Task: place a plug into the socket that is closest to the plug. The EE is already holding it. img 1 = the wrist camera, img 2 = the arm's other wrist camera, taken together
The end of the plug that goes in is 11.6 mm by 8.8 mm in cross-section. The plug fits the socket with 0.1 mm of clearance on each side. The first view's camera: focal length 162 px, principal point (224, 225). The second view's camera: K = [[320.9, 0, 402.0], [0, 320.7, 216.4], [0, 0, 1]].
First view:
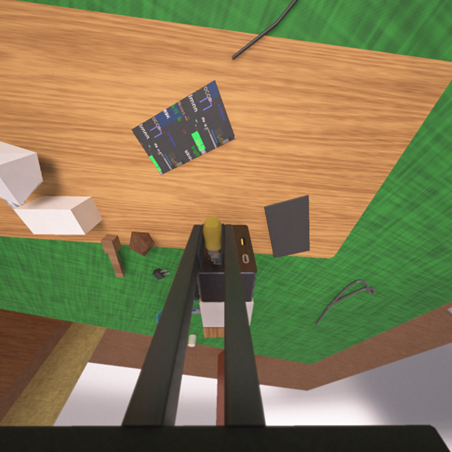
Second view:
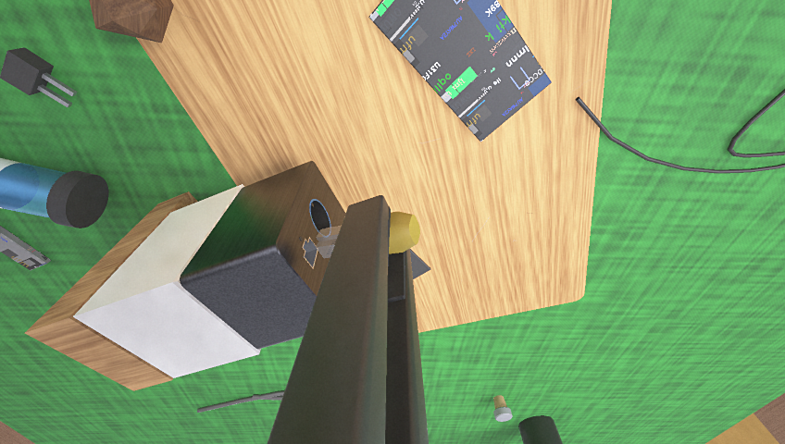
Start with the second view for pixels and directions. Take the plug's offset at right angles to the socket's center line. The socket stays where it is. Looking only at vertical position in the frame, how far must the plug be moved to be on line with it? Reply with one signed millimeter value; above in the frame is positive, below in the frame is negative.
-2.1 mm

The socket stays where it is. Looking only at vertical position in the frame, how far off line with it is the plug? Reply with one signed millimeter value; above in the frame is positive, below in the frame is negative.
+2.1 mm

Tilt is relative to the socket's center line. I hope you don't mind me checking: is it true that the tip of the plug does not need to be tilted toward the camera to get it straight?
No

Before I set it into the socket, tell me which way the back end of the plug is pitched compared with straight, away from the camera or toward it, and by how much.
Toward the camera by 13°

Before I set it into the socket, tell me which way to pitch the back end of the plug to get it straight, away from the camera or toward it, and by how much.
Away from the camera by 13°

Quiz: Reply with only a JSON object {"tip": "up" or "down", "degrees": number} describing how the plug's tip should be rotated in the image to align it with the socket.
{"tip": "down", "degrees": 8}

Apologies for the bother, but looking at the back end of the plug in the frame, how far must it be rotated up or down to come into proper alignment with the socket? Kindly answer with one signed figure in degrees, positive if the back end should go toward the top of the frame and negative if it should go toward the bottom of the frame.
+8°

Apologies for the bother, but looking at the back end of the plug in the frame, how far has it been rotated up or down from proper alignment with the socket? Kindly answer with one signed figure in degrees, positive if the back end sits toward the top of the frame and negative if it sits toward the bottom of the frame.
-8°

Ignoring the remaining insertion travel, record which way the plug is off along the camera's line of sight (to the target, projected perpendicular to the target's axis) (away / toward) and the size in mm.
Toward, 2.0 mm

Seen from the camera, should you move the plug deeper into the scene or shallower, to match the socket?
Deeper

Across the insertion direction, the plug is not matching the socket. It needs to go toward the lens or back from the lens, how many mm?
Back from the lens, 2.0 mm.
